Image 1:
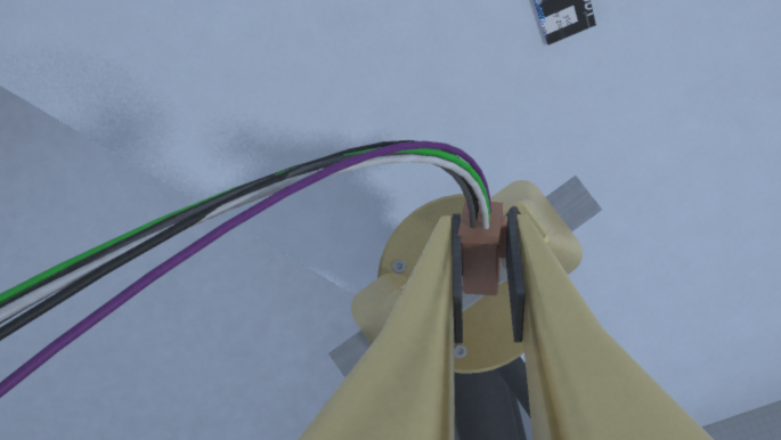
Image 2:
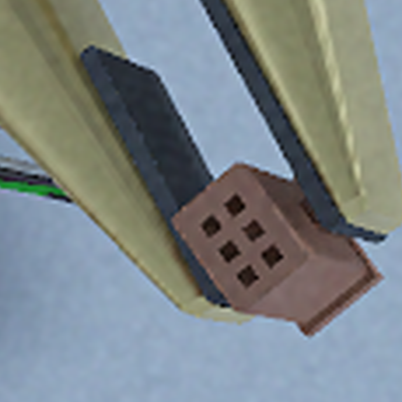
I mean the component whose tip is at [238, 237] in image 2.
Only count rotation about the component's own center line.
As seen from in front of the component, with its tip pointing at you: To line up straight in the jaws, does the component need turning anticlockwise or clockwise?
clockwise
